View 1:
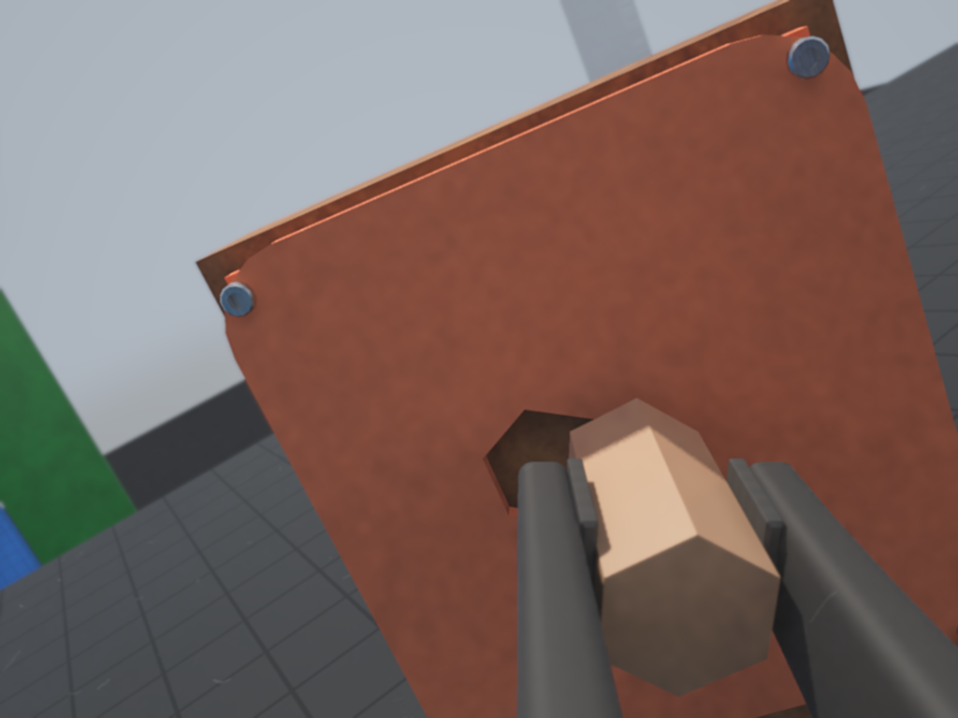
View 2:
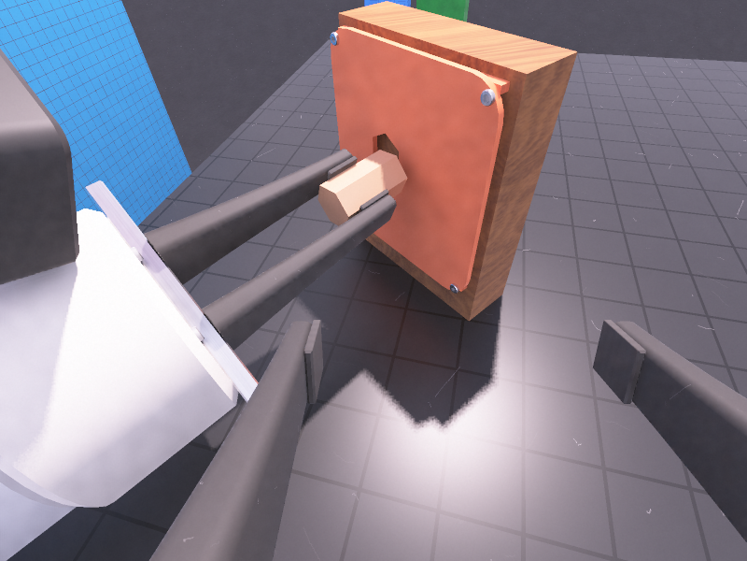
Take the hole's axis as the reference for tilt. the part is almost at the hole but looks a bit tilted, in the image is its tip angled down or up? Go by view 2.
its tip is angled up.

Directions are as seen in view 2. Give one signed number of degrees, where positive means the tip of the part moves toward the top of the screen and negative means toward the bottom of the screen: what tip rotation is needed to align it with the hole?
-5

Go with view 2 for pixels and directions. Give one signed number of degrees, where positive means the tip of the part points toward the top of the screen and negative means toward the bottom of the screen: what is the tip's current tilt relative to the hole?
5

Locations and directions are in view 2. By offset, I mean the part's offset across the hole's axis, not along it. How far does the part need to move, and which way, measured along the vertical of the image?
7.8 mm toward the top

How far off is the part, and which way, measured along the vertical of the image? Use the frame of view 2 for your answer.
7.8 mm toward the bottom

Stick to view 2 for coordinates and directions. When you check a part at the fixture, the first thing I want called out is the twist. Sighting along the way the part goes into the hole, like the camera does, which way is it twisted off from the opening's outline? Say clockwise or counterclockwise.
clockwise

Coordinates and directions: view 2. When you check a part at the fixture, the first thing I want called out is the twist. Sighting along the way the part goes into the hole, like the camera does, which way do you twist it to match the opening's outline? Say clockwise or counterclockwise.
counterclockwise

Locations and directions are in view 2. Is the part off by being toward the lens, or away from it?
Toward the lens, 9.7 mm.

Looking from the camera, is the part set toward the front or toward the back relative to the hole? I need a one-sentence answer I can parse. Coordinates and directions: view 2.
It is set toward the front.

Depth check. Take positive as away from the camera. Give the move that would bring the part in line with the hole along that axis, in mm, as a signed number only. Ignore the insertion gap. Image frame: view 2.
+9.7
